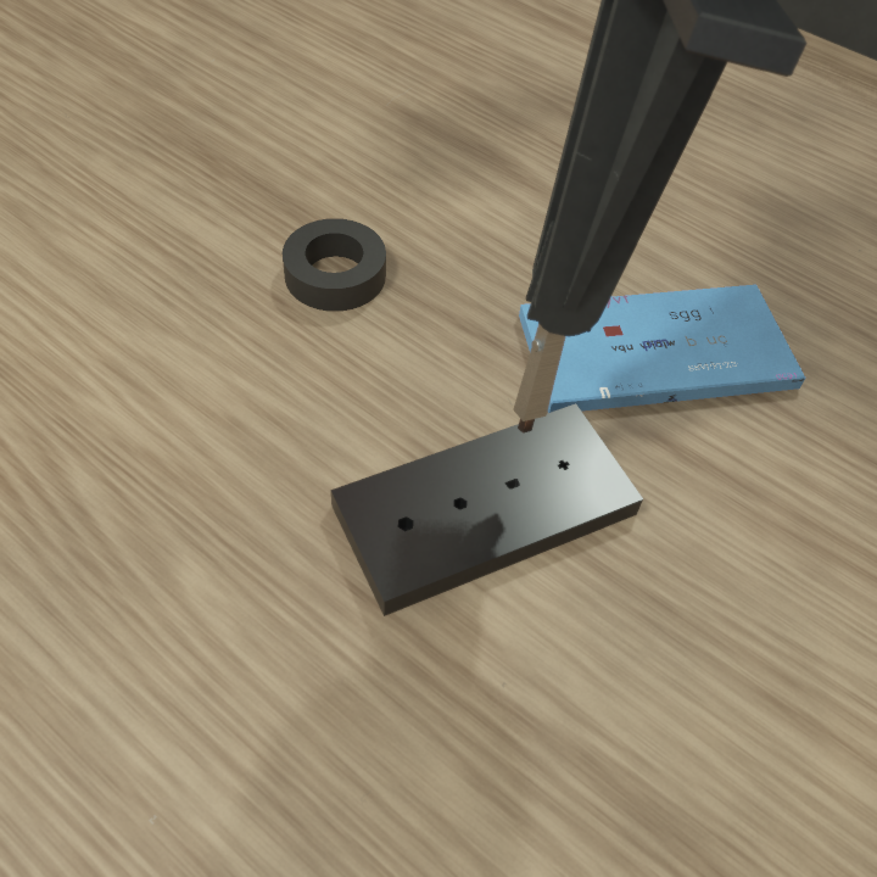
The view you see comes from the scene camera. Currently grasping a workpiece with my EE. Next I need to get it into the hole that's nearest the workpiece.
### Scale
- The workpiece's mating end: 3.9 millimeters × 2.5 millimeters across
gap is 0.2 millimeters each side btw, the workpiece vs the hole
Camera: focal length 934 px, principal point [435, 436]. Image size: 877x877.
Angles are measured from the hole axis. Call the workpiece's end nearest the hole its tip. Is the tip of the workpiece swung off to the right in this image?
No.

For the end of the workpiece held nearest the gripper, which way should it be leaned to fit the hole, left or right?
left

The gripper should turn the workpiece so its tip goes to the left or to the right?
So the tip goes to the right.

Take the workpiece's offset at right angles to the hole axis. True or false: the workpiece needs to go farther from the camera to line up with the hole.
False

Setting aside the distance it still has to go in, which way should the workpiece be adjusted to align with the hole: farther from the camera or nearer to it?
Nearer

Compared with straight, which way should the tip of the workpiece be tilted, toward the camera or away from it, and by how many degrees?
Away from the camera, 14°

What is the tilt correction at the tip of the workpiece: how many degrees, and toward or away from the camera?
14° away from the camera

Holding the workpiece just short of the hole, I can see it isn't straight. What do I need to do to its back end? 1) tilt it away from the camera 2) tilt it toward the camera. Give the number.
2
